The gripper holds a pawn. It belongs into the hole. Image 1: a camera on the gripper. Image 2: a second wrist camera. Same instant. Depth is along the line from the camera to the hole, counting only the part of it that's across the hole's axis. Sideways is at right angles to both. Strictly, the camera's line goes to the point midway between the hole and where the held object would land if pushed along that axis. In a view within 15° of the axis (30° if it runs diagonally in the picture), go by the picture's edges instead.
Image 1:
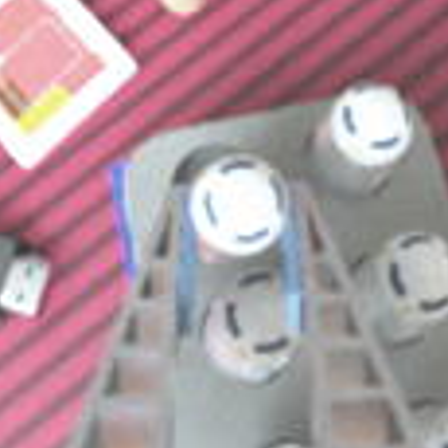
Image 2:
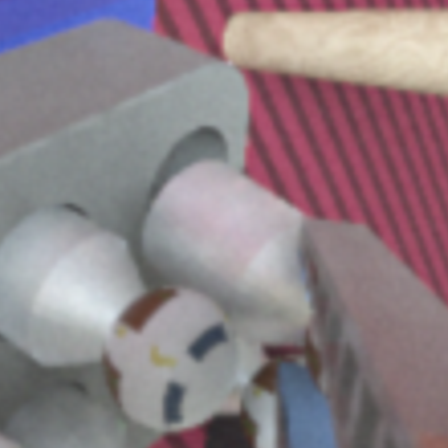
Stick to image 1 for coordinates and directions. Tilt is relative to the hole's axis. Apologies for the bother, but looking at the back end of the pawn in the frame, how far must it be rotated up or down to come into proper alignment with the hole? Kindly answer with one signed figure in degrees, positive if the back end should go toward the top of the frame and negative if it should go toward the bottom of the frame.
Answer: +9.2°
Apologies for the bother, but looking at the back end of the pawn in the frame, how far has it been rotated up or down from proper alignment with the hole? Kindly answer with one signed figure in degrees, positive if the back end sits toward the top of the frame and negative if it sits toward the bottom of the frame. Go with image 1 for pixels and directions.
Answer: -9.2°
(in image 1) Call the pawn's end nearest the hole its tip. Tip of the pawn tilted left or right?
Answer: Left
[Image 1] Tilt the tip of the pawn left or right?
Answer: Right
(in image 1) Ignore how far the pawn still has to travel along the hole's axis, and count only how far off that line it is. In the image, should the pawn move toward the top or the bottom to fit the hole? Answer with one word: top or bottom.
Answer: top
